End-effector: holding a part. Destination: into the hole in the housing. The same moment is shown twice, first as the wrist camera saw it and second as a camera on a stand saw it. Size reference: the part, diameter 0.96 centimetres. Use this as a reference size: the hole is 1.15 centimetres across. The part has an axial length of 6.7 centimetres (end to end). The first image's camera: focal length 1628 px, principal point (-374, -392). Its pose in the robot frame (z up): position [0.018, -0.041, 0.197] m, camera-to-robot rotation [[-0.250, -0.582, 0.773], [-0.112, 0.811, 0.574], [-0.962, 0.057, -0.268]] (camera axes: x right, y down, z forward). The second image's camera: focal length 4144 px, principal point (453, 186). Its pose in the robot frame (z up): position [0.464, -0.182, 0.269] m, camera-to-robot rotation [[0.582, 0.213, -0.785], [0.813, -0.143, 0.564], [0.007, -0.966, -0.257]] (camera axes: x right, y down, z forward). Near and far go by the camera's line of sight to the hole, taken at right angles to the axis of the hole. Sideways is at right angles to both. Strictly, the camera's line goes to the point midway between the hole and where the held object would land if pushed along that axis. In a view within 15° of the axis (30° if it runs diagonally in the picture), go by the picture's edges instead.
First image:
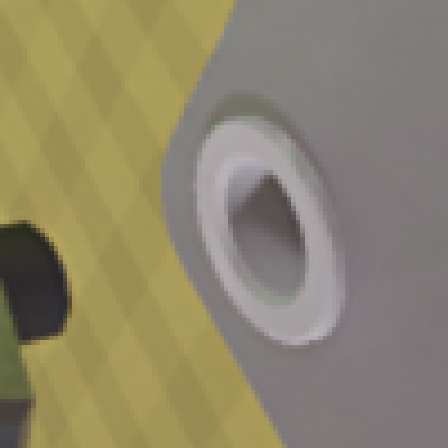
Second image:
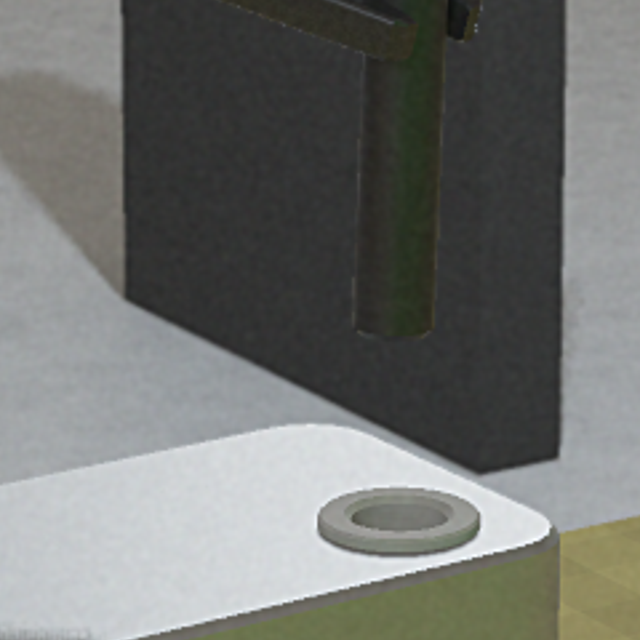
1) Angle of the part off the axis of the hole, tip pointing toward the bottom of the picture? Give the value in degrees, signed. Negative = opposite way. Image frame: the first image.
-3
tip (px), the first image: (47, 276)
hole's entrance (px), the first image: (257, 229)
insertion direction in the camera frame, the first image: [0.96, -0.06, 0.27]
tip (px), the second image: (392, 334)
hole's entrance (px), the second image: (399, 512)
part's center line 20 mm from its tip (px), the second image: (399, 166)
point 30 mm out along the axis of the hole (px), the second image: (400, 268)
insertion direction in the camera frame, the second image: [-0.01, 0.97, 0.26]
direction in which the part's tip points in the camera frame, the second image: [-0.04, 0.98, 0.21]
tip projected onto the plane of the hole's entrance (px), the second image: (392, 511)
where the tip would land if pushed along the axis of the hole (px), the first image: (264, 235)

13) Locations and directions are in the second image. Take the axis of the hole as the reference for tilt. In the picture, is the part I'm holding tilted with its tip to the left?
Yes

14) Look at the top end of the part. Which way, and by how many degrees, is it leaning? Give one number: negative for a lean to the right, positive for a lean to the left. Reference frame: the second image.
-2°
